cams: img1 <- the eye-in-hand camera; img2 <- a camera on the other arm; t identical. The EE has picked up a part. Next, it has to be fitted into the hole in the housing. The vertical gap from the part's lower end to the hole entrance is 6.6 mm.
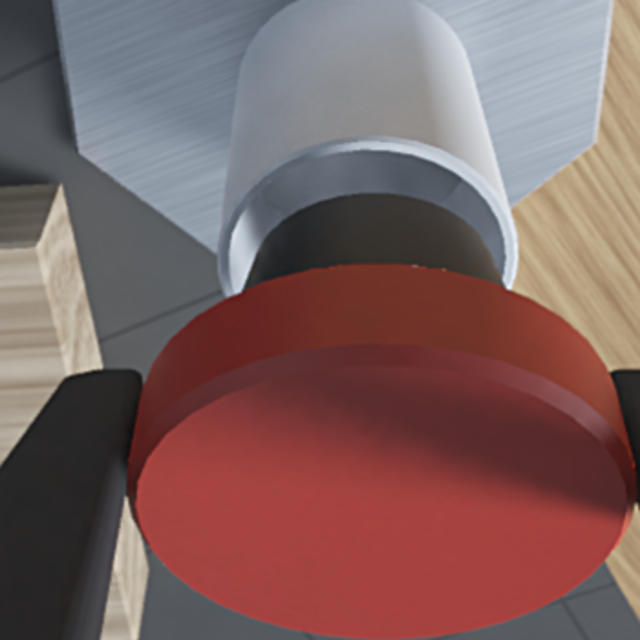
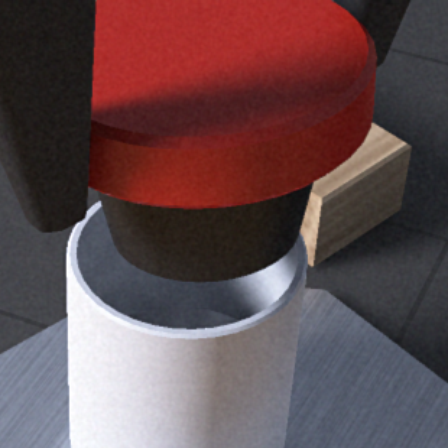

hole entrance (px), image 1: (367, 265)
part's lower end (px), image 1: (372, 281)
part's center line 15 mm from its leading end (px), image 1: (376, 416)
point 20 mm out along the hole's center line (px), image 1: (378, 415)
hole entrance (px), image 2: (186, 251)
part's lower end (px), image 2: (205, 227)
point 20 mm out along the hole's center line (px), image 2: (193, 126)
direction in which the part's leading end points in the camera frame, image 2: [0.08, 0.71, 0.70]
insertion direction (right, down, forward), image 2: [0.02, 0.62, 0.78]
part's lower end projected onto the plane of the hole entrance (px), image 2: (202, 266)
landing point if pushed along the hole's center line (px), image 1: (369, 239)

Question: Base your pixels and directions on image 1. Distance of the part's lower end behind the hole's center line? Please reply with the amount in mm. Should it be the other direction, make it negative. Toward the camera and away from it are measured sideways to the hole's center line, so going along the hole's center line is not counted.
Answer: -3.4

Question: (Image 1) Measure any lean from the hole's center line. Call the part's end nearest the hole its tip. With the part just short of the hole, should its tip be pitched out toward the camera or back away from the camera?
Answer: Back away from the camera

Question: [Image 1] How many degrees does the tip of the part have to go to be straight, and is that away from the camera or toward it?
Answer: 8°, away from the camera

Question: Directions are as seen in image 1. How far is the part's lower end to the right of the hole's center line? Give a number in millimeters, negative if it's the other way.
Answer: 0.4

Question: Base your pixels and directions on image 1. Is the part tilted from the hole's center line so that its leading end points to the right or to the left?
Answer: right

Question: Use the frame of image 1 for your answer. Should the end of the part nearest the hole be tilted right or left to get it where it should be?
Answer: left
